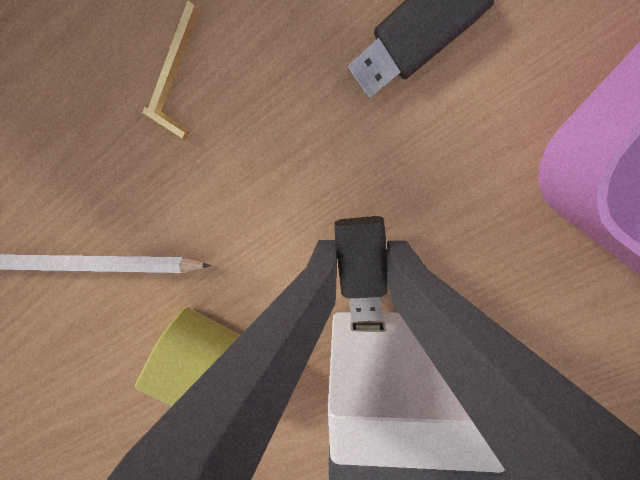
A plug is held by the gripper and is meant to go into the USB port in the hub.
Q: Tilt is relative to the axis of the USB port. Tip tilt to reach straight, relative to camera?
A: 2° toward the camera.
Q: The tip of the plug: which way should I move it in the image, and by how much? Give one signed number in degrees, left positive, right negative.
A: 4°
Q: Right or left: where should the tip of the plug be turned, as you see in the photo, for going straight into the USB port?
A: left
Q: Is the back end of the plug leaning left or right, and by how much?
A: Left, 4°
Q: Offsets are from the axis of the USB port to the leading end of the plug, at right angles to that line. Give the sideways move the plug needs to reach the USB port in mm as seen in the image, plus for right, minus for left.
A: +1 mm
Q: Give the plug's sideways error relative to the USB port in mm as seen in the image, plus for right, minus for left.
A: -1 mm
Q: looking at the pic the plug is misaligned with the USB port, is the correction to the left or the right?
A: to the right
